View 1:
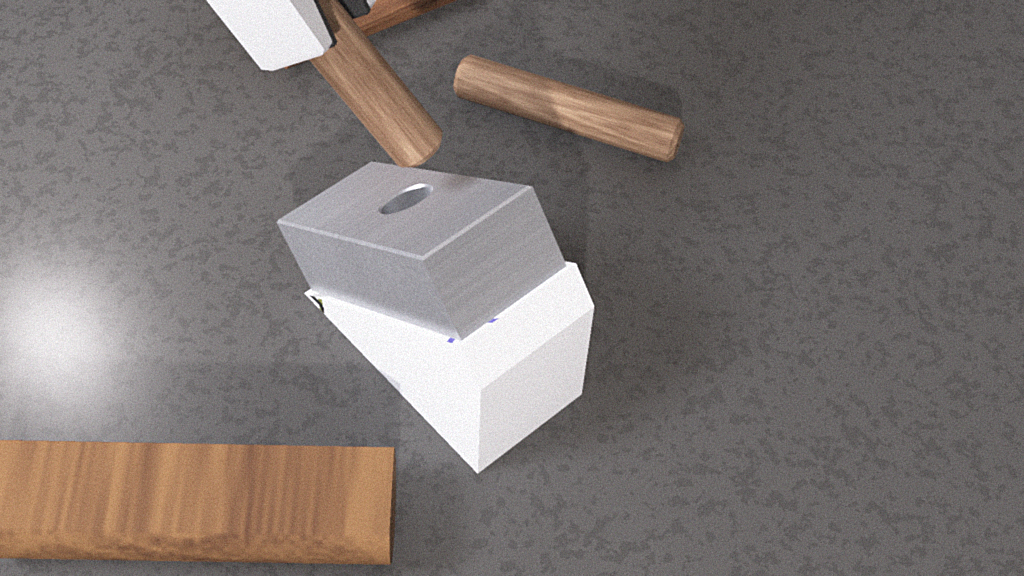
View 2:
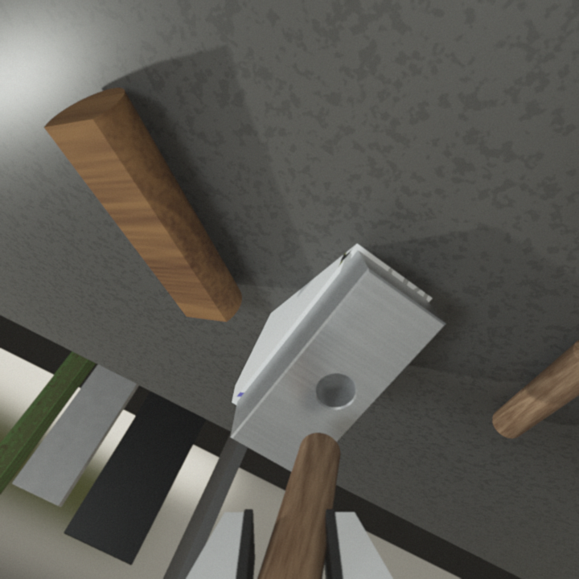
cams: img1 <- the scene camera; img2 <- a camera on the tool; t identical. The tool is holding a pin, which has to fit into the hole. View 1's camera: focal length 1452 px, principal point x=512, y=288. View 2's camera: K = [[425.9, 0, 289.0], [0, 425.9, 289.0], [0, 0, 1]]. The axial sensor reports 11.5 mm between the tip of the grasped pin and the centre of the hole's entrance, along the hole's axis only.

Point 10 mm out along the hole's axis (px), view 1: x=387, y=160
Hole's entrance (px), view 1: x=405, y=198
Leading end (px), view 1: x=423, y=152
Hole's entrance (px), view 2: x=335, y=391
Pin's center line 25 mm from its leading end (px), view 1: x=353, y=66
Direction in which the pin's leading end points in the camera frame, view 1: [0.56, 0.68, 0.47]
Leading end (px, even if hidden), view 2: x=320, y=448
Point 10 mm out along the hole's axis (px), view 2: x=339, y=411
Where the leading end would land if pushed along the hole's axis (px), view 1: x=444, y=197
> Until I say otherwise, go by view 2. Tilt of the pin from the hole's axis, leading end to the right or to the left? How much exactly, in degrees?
Right, 10°
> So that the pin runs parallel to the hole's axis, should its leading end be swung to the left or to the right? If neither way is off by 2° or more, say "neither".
Left
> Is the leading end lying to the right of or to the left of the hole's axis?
Left
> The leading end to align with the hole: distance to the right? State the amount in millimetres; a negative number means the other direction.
7.1
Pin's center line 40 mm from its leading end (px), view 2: x=296, y=552
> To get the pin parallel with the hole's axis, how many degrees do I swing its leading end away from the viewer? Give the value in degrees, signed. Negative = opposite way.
-11
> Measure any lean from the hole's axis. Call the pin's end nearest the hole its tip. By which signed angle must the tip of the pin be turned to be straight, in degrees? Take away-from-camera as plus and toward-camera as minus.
-11°
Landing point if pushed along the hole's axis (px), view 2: x=318, y=424
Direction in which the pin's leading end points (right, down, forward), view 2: [0.20, -0.19, 0.96]
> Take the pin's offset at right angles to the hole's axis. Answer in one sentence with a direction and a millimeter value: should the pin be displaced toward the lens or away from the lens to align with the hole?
It should be displaced 11.6 mm toward the lens.
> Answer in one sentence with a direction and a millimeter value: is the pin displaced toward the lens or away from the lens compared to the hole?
It is displaced 11.6 mm away from the lens.
